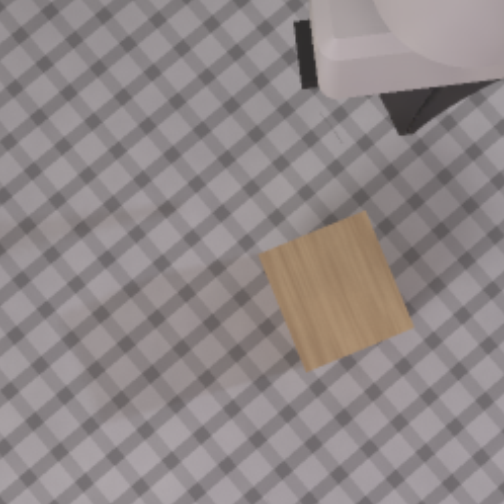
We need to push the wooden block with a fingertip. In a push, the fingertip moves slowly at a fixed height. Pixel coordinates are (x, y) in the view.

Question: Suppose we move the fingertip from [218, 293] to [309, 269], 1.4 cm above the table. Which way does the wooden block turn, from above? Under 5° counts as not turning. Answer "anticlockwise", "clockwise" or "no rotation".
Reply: clockwise
